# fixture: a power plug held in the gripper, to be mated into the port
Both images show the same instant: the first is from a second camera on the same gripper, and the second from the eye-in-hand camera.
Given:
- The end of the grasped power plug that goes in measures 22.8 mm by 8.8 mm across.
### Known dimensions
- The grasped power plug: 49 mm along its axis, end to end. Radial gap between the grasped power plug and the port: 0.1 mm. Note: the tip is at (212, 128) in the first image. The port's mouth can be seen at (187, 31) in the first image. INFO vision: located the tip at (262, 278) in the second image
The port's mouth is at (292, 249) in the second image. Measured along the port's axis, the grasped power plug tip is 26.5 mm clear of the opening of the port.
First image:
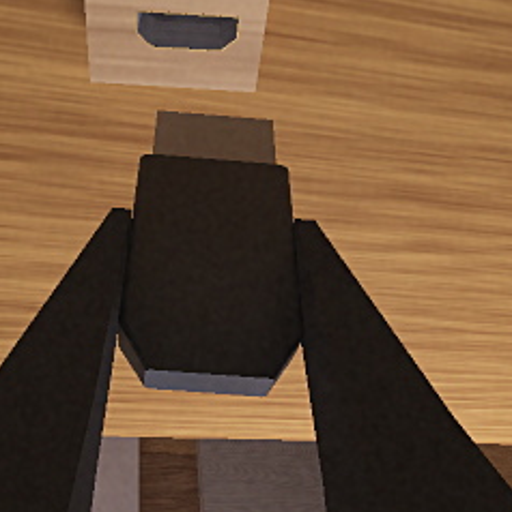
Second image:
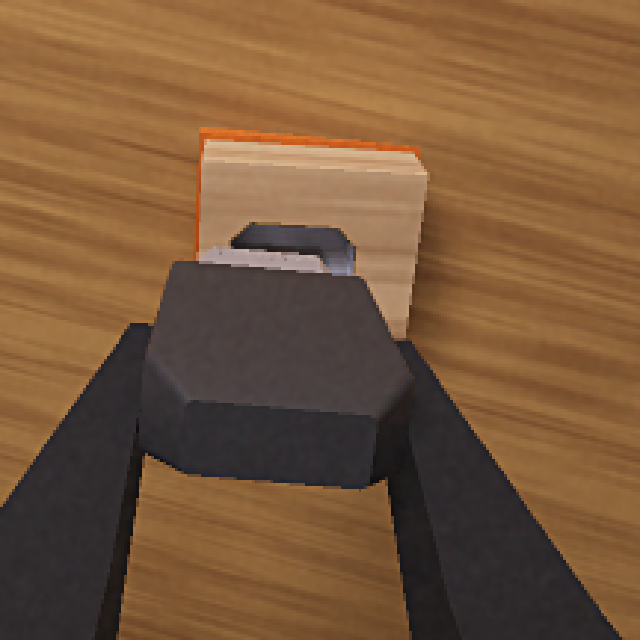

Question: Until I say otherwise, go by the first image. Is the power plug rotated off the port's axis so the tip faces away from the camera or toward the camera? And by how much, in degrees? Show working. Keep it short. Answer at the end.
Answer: Tip at (212, 128)
30 mm back along its center line: (210, 263)
If it were straight, that would be at (212, 250)
The difference has a component of 14.2 px away from the camera
At about 3.77 px/mm, that's 14.2 / 3.77 = 3.8 mm
Its rear end leans asin(3.8 / 30) = 7° that way, so its tip points toward the camera
Answer: 7 degrees toward
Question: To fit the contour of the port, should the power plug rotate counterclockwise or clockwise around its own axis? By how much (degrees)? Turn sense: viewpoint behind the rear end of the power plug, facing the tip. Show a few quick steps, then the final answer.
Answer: Across its tip, its midline runs from (156, 124) to (268, 133)
Matched to the port, that would run from (156, 125) to (269, 132)
So it's rolled about 2° clockwise
Answer: 2 degrees counterclockwise
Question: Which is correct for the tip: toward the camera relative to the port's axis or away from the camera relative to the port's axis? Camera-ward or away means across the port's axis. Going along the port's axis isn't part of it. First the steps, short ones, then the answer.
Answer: The first image: tip at (212, 128), port at (187, 31)
The second image: tip at (262, 278), port at (292, 249)
Let g be the gap along the axis, d the offset away from the first image's camera, and s the offset to the right in the first image
s ≈ 6.3 mm
In the first image it looks 19.2 mm out along the axis: 0.52 g + 0.85 d - 0.04 s = 19.2
In the second image it looks 3.8 mm out along the axis: 0.4 g - 0.9 d - 0.15 s = 3.8
Solving: g = 26.7 mm, d = 6.6 mm
Answer: away
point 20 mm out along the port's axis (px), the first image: (183, 82)
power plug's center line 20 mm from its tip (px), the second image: (267, 327)
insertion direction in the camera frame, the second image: [0.01, -0.31, 0.95]
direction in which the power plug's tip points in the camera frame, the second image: [0.00, -0.19, 0.98]
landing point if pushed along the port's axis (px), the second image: (260, 215)
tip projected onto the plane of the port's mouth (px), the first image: (213, 56)
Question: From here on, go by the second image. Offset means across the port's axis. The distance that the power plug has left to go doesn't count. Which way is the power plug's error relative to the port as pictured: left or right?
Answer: Left
